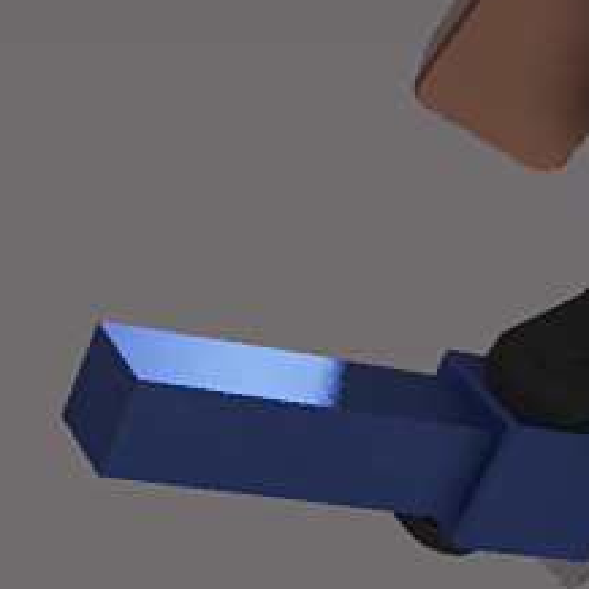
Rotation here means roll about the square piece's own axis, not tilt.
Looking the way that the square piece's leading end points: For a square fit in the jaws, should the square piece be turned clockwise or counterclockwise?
Counterclockwise
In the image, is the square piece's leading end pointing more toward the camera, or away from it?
Toward
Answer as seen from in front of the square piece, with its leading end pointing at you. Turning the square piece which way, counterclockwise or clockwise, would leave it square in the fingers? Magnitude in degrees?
Clockwise, 14°
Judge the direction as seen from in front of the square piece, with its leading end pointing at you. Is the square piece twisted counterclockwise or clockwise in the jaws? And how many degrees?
Counterclockwise, 14°
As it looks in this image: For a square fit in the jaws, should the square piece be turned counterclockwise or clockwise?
Clockwise
